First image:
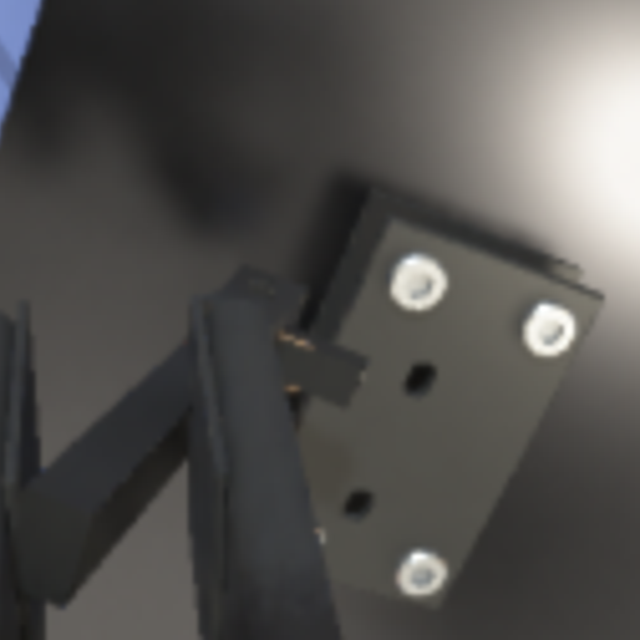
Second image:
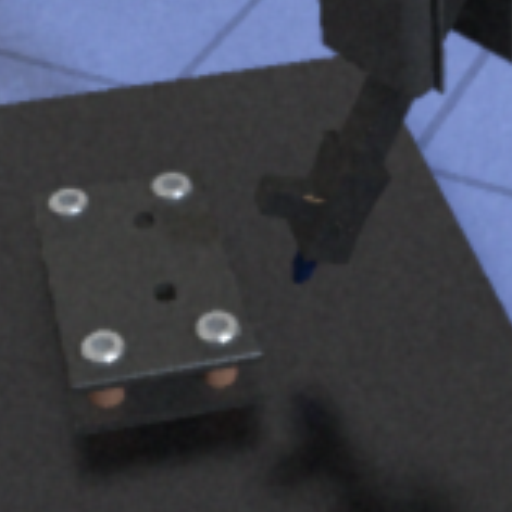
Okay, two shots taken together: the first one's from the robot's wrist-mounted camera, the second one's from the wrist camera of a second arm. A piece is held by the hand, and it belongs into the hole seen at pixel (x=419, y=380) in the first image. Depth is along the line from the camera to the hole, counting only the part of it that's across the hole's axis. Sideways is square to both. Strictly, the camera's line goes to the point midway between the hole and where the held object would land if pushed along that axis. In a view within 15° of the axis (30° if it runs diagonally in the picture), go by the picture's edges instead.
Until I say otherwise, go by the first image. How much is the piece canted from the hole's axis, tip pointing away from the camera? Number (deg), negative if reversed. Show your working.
Tip at [276, 303]
50 mm back along its center line: [131, 456]
If it were straight, that would be at [360, 571]
The difference has a component of 167.0 px toward the camera
At about 11.6 px/mm, that's 167.0 / 11.6 = 14.4 mm
Its tail end leans asin(14.4 / 50) = 17° that way, so its tip points away from the camera
Answer: +17

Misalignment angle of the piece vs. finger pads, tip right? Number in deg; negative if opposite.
+20

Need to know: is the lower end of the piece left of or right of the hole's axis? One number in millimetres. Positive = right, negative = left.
-11.4

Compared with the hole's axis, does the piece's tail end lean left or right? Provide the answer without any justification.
Left

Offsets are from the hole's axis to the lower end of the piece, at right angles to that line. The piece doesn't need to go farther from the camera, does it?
Yes, it does.

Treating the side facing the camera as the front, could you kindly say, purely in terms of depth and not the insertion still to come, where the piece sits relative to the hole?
In front of it

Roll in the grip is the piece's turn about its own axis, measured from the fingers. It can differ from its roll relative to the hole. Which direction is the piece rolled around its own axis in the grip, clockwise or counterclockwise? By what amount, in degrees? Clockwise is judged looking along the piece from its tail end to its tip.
Unclear from this view: probably between 37° clockwise and 2° clockwise. I'd look again from closer, or from another side.

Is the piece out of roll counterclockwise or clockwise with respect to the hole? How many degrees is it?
Unclear from this view: probably between 16° clockwise and 19° counterclockwise. A closer look or another angle would help.
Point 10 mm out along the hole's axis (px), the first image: [440, 422]
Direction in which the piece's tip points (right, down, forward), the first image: [0.30, -0.37, 0.88]
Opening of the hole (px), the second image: [164, 291]
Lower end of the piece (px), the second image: [296, 280]
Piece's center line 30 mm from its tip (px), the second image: [373, 124]
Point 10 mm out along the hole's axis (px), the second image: [161, 240]
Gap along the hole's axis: 1.4 mm
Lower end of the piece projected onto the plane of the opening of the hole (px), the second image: [296, 287]
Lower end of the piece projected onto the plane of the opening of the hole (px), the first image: [275, 298]
